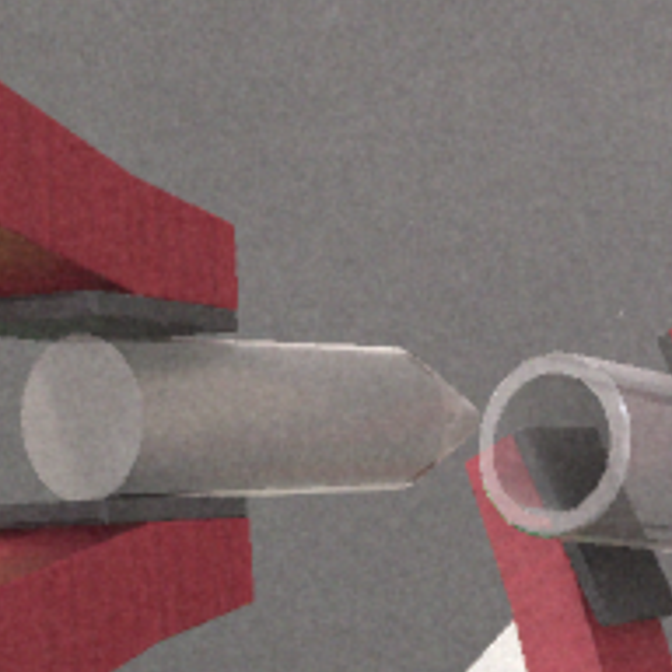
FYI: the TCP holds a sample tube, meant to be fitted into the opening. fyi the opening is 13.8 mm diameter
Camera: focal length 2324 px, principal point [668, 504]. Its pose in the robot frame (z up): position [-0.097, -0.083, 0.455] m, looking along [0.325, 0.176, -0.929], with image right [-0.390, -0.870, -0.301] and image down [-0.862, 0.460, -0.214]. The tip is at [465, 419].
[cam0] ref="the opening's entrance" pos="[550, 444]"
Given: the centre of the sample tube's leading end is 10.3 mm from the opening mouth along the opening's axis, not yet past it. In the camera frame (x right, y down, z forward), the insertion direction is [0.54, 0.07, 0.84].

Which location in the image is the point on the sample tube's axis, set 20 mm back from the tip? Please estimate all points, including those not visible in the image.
[323, 418]
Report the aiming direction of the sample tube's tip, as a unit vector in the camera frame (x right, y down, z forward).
[0.53, -0.03, 0.85]
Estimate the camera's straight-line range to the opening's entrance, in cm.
22.1 cm
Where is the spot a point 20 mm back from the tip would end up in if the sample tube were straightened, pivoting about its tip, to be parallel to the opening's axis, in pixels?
[320, 394]
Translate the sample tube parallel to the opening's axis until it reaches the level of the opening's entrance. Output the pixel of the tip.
[531, 430]
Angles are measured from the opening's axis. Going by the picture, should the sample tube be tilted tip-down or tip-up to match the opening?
tip-down
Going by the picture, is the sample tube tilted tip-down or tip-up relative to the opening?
tip-up
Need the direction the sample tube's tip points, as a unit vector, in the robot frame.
[0.10, -0.32, -0.94]
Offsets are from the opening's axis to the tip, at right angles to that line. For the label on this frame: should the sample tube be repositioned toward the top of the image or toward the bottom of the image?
Bottom
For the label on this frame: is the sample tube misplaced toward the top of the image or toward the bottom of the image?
Top
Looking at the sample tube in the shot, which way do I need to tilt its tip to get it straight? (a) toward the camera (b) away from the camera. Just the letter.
a
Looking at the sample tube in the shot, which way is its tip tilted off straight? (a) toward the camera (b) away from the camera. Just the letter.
b
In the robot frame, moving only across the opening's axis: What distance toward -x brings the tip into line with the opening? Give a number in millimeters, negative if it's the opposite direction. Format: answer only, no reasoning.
2.4
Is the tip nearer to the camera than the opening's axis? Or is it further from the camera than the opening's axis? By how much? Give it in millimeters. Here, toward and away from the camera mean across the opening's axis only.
2.5 mm further
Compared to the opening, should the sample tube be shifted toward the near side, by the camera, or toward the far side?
Toward the near side, 2.5 mm.
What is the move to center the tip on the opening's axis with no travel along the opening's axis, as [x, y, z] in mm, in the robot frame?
[-2.4, -1.2, 0.4]
